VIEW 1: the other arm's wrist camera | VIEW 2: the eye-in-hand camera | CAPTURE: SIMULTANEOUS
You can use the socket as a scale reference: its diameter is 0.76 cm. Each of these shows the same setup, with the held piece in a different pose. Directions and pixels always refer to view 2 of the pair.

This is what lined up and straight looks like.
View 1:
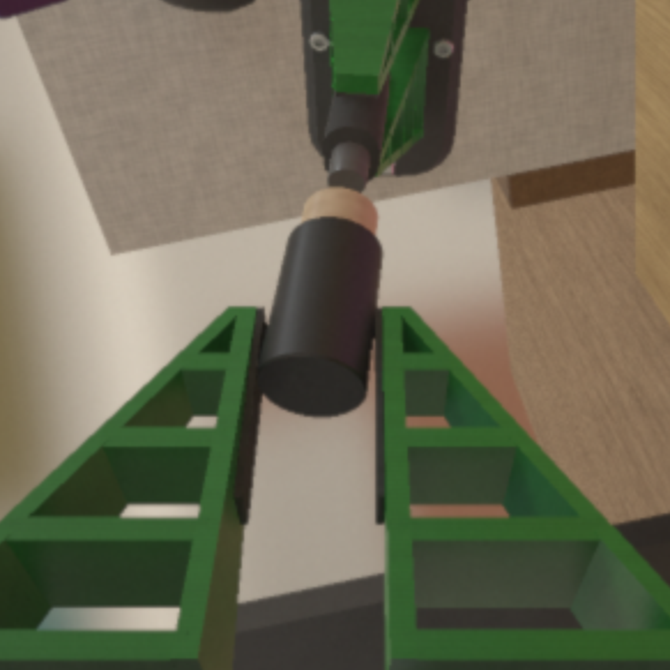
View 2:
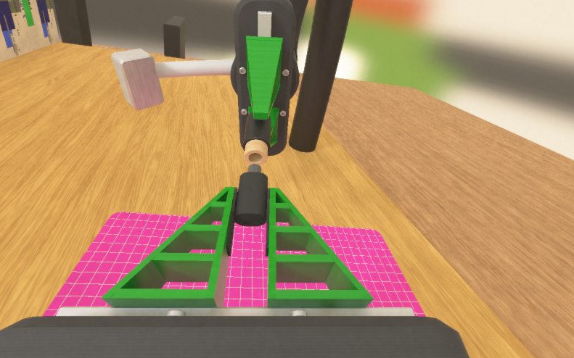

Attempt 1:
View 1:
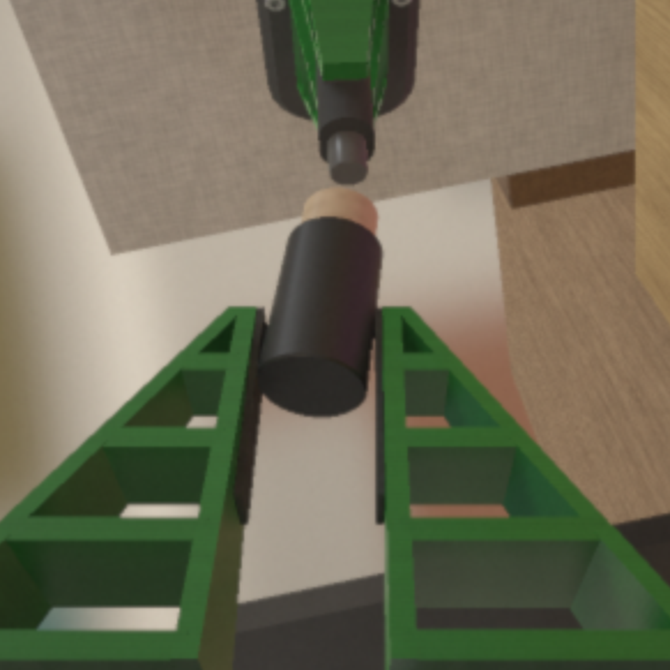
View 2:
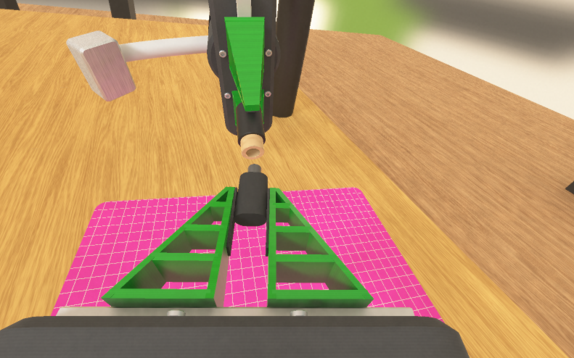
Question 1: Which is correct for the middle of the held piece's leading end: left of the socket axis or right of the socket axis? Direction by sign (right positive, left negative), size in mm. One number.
0
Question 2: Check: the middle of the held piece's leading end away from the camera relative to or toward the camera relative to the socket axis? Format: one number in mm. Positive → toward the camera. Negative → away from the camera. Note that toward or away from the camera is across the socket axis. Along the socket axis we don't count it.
0
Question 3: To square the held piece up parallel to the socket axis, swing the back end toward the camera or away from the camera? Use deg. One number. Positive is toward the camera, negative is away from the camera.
-9
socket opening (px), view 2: (253, 153)

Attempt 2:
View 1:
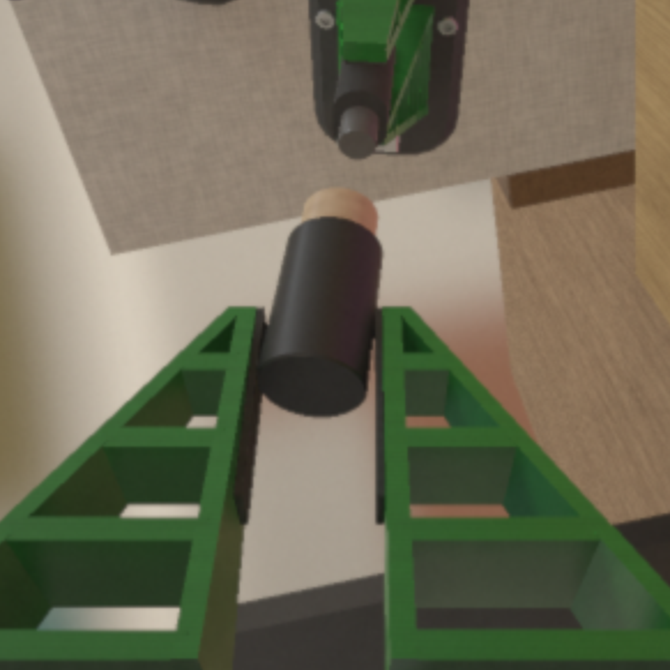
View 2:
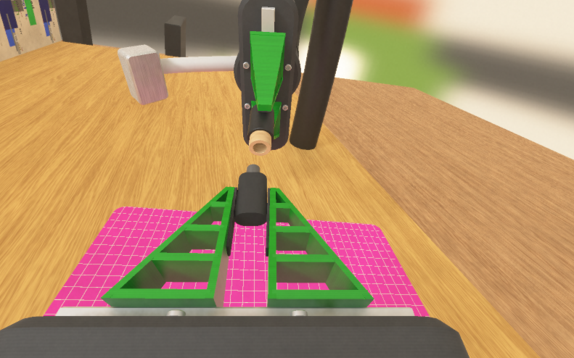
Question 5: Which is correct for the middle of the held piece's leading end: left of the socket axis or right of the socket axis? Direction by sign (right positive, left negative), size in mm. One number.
-3
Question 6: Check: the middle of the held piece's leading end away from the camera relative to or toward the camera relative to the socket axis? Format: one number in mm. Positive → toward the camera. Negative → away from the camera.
-1
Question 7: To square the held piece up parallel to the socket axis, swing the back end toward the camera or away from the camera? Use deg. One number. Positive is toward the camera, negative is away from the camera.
-1
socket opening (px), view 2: (259, 148)
